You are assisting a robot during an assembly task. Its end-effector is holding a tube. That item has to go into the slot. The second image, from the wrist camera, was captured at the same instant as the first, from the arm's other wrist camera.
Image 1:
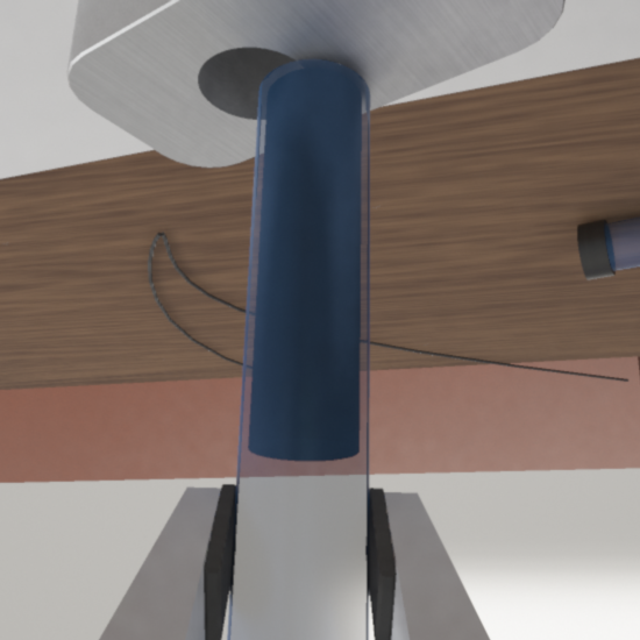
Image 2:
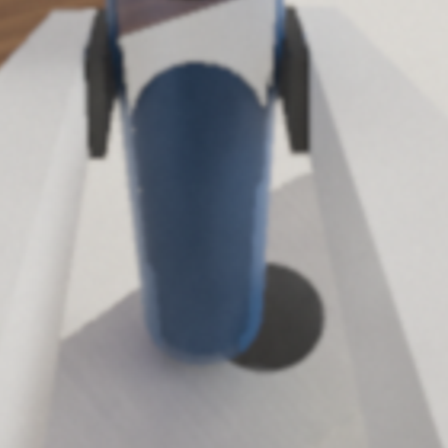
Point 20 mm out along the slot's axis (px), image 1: (250, 179)
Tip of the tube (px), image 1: (314, 92)
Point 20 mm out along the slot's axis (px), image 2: (268, 270)

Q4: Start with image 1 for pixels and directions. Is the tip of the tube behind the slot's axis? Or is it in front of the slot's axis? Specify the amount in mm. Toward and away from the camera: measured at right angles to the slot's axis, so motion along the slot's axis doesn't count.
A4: Behind, 0.5 mm
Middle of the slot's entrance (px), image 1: (255, 86)
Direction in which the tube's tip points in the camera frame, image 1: [0.02, -0.94, 0.34]
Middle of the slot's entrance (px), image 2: (264, 316)
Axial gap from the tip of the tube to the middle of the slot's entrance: 0.1 mm
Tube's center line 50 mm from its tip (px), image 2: (199, 181)
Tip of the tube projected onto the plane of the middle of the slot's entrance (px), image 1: (314, 91)
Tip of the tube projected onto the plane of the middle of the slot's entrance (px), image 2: (202, 313)
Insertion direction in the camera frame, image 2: [-0.03, 0.60, 0.80]

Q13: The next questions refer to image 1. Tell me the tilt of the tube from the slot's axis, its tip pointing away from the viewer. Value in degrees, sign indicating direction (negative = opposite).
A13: 0

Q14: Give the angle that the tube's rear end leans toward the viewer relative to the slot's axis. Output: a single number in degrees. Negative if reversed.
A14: 0

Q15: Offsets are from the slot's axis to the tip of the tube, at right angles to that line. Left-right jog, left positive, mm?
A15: 11.1 mm

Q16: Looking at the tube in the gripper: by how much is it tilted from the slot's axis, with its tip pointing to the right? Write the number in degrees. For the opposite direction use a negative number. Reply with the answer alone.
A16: 0
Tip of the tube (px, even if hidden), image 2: (202, 312)
